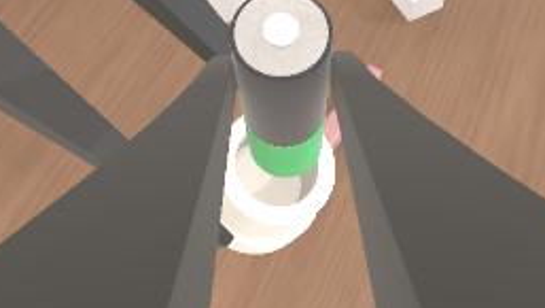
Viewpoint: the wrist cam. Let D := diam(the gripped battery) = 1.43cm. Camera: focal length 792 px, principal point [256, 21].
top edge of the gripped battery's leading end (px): [284, 106]
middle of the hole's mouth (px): [277, 163]
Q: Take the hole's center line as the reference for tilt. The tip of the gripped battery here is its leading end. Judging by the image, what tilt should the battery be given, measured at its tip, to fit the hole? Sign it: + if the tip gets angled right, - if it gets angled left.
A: -15°
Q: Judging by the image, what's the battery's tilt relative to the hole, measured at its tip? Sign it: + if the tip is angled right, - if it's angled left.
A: 15°
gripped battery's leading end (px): [285, 141]
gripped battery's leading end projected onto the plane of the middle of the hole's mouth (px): [278, 150]
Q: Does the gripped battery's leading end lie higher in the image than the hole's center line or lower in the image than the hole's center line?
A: higher
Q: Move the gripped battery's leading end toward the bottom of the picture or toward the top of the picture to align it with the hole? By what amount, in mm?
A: 2.6 mm down
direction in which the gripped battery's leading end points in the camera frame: [0.05, 0.44, 0.90]
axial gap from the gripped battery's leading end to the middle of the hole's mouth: 6.2 mm
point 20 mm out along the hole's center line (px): [304, 132]
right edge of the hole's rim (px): [318, 166]
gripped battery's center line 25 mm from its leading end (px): [283, 96]
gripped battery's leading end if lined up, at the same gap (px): [285, 155]
